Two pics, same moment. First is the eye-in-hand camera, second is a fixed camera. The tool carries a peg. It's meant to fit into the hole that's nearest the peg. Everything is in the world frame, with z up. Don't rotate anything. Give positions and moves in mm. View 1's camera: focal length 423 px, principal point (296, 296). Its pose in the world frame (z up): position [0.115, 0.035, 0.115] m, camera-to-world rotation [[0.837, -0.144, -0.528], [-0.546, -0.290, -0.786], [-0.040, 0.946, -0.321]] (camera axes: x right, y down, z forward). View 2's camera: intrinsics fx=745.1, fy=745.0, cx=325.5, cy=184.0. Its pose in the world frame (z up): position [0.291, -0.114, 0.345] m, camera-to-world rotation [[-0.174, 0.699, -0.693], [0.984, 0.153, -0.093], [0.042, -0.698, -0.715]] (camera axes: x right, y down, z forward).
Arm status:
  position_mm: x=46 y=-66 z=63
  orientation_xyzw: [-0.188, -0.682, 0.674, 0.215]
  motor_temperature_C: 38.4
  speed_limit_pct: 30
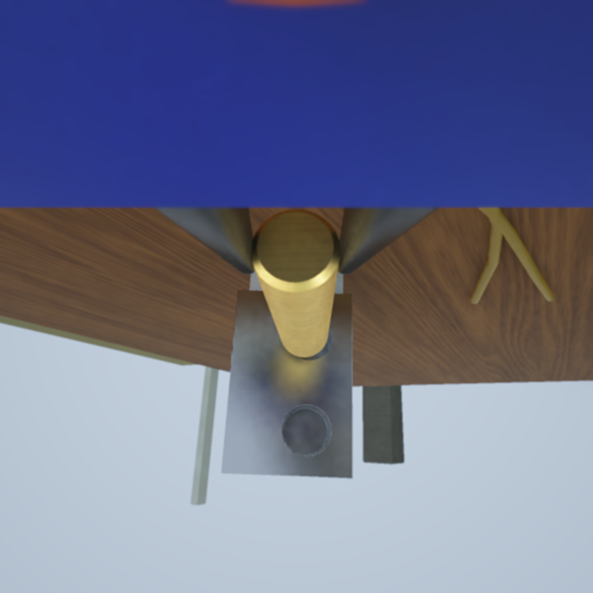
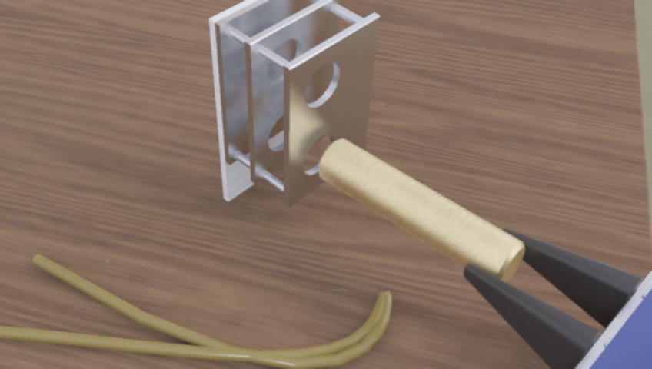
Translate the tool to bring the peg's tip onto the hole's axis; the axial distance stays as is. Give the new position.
x=48 y=-68 z=63
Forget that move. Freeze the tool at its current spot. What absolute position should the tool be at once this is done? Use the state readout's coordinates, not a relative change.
x=46 y=-66 z=63
